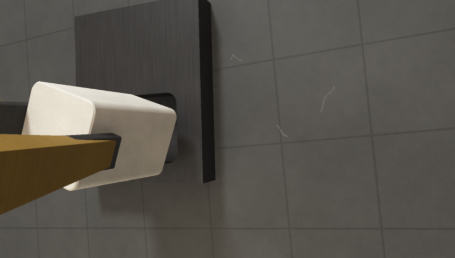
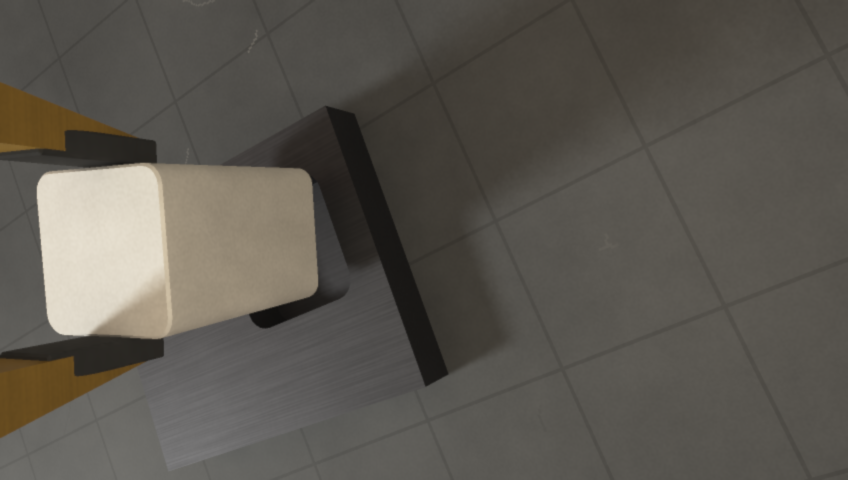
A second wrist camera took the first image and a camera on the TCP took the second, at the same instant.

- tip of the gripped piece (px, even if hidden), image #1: (142, 133)
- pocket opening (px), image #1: (146, 128)
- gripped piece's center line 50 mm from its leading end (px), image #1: (62, 134)
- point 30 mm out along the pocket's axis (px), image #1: (110, 127)
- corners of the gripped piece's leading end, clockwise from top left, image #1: (126, 93), (177, 112), (160, 176), (110, 153)
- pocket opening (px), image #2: (283, 252)
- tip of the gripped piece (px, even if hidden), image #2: (262, 234)
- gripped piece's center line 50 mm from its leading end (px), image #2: (116, 251)
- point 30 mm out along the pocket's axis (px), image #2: (211, 258)
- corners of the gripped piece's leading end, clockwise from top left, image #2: (210, 177), (310, 169), (318, 295), (218, 294)
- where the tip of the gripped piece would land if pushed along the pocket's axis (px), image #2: (285, 233)
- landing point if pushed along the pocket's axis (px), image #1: (154, 133)

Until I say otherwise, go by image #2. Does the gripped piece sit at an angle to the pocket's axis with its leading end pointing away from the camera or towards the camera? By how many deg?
away, 1°

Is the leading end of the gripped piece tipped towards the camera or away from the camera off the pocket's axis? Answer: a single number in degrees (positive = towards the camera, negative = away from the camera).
-1

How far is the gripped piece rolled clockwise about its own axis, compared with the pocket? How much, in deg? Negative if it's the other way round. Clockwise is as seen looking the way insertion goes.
+20

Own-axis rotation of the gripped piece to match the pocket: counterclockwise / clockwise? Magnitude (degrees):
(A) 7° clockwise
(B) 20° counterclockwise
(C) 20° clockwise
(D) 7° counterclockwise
B

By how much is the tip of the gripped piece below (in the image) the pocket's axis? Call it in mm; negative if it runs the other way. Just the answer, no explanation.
-5.5

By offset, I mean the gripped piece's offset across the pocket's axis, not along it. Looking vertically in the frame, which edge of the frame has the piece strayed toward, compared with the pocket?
The top edge

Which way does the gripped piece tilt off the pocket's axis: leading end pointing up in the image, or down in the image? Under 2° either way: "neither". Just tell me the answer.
up
